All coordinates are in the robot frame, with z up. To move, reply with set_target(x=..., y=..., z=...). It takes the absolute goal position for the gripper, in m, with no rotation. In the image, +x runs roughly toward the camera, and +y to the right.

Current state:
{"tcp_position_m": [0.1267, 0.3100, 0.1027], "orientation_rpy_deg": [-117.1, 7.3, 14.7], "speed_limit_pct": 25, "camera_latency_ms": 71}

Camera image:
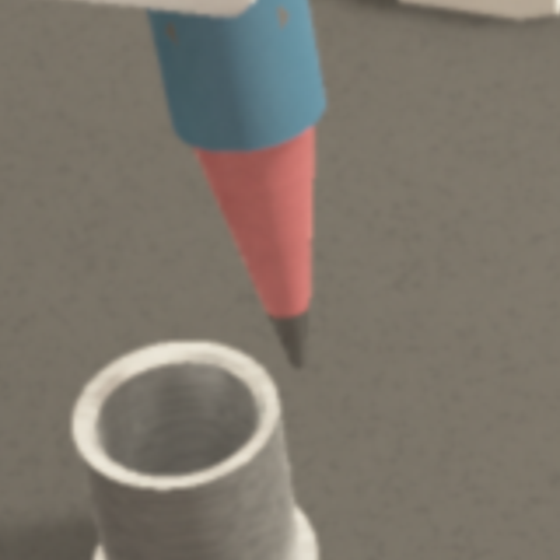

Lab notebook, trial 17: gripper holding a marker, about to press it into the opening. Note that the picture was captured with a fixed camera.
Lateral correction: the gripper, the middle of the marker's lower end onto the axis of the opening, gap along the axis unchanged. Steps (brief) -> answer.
Now at [0.1267, 0.3100, 0.1027]
Move by [0.0035, -0.0157, 0.0000]
x: 0.1267 + 0.0035 = 0.1302
y: 0.3100 - 0.0157 = 0.2943
z: 0.1027 + 0.0000 = 0.1027
Final answer: set_target(x=0.1302, y=0.2943, z=0.1027)
